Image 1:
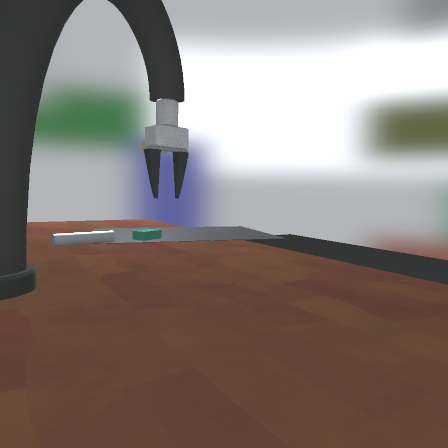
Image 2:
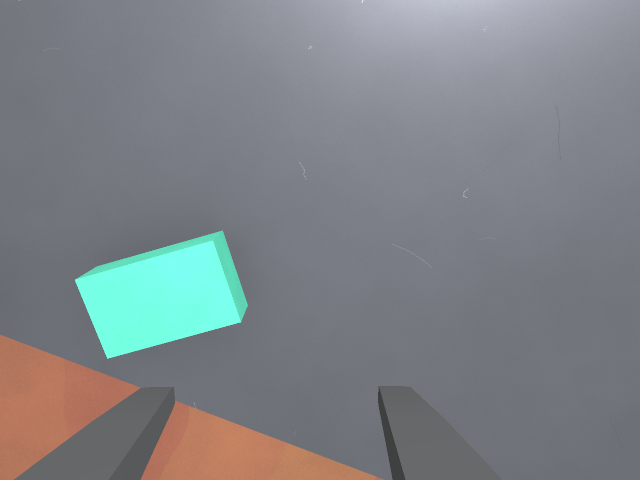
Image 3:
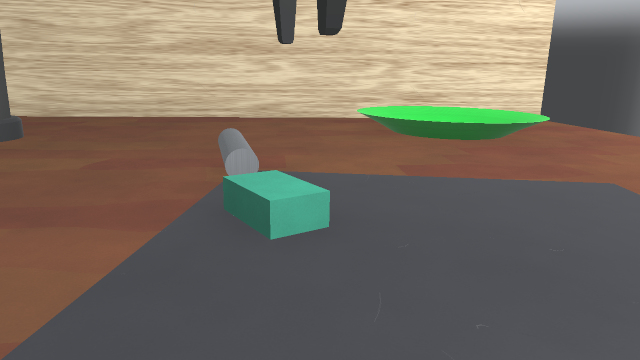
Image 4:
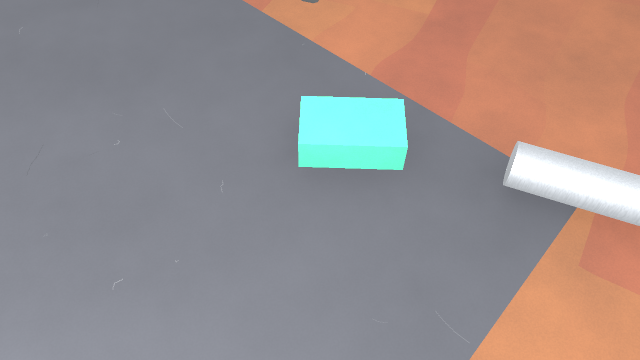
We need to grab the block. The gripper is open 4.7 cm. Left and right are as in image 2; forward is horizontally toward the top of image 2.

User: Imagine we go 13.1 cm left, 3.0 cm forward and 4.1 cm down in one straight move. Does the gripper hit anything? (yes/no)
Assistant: no
